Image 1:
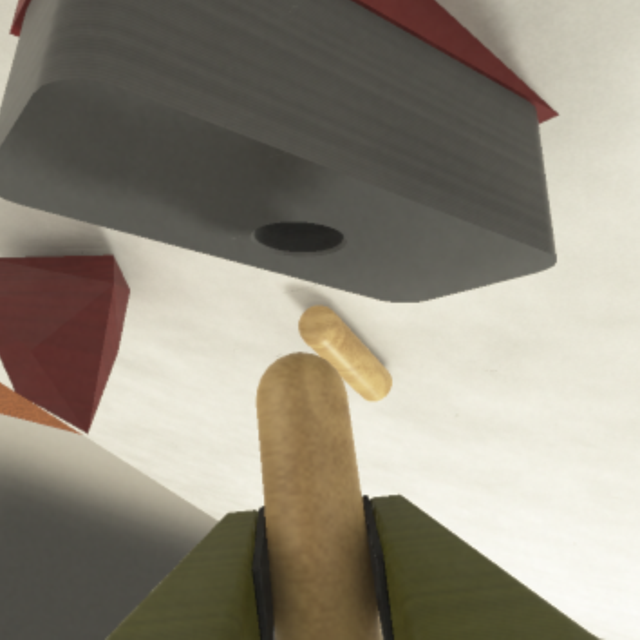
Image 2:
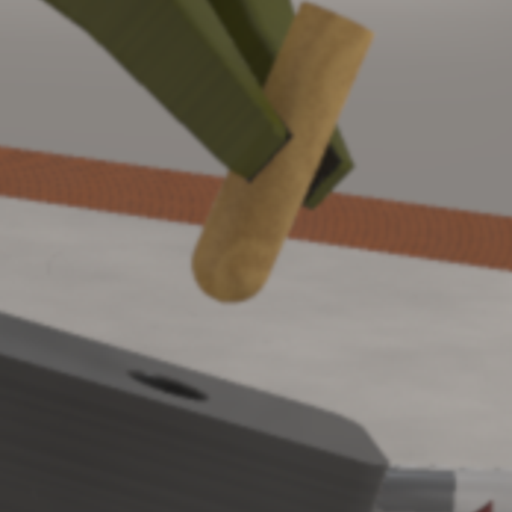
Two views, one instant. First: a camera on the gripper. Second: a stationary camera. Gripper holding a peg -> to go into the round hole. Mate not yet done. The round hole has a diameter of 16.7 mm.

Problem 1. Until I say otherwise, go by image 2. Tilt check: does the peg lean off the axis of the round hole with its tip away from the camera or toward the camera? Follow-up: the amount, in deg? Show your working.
If it were straight, the peg would be seen about 82° from end-on
It's seen about 89° from end-on
Its rear end leans 89 - 82 = 7° away from the camera, so its tip points toward the camera
Answer: Toward, 7 degrees
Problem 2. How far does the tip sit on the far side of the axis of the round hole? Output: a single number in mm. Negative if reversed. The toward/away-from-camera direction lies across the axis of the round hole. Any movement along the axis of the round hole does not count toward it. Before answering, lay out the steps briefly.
Image 2: tip at [215, 299], round hole at [168, 385]
Image 1: tip at [296, 354], round hole at [298, 240]
Let g be the gap along the axis, d the offset away from image 2's camera, and s the offset to the right in image 2
s ≈ 3.7 mm
In image 2 it looks 19.3 mm out along the axis: 0.98 g + 0.18 d = 19.3
In image 1 it looks 0.5 mm across the axis (right is positive): 0.72 d + 0.69 s = 0.5
Solving: g = 20.2 mm, d = -2.9 mm
Answer: -2.9
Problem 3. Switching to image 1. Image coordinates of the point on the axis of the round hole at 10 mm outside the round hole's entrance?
[296, 292]
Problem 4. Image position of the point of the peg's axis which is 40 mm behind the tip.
[325, 615]
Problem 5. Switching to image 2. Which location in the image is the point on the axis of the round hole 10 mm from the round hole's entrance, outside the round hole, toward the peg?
[183, 339]
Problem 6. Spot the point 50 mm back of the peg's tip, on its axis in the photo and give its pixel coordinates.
[315, 70]
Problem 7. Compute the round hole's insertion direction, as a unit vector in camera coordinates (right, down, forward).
[-0.33, 0.93, 0.18]
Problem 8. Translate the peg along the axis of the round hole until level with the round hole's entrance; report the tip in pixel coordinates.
[184, 393]
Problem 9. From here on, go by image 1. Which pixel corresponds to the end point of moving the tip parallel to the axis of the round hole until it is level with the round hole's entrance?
[300, 249]
